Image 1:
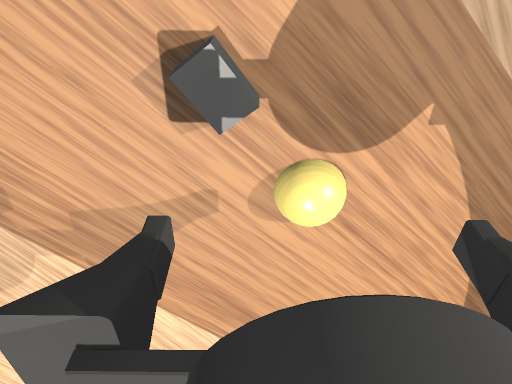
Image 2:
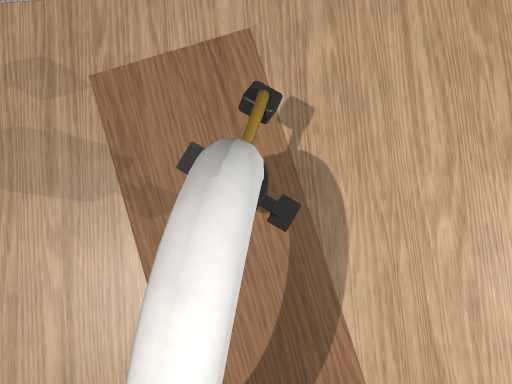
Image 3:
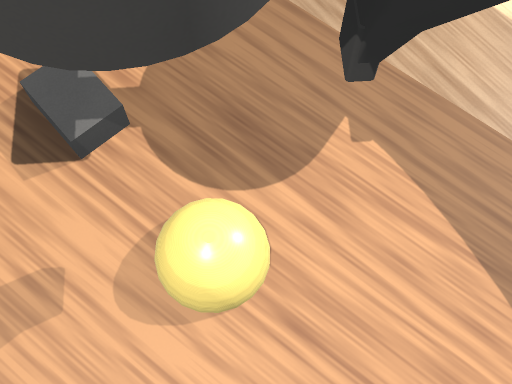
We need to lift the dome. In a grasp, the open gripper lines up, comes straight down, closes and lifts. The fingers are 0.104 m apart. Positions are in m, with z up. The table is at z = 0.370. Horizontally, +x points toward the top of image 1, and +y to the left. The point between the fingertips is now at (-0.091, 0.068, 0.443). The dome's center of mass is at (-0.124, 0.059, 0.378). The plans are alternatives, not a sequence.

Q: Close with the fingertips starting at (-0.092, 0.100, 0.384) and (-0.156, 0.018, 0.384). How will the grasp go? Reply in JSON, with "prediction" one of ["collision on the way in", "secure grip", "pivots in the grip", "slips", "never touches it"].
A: {"prediction": "slips"}

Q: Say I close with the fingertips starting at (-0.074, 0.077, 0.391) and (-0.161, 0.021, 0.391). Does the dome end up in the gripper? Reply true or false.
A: false

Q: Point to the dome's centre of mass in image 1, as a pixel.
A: (311, 198)
